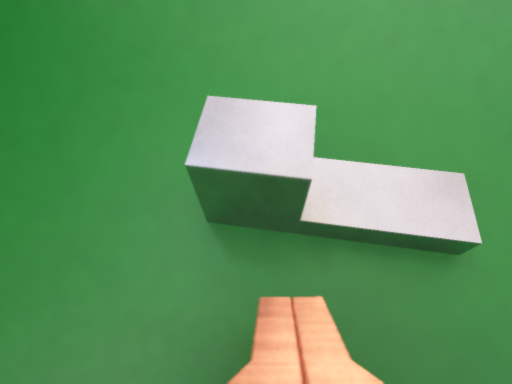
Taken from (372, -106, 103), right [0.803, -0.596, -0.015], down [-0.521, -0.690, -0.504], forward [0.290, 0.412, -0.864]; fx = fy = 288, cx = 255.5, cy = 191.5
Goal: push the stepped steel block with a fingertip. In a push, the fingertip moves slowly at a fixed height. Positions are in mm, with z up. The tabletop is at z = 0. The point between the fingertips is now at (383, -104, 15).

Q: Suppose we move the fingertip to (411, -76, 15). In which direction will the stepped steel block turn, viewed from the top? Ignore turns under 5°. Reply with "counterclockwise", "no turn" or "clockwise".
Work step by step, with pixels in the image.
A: The push goes from (290, 327) to (299, 201).
In the image, it goes mostly up.
The center of mass is at (301, 182).
The push's line passes through the center of mass.
Pushing up, through the center of mass, slides it with almost no turn.
Answer: no turn

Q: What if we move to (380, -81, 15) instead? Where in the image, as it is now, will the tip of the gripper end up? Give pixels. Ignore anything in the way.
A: (232, 265)

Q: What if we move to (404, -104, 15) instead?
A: (345, 279)

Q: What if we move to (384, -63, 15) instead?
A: (214, 216)

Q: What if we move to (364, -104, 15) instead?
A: (234, 374)

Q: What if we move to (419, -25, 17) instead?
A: (233, 103)
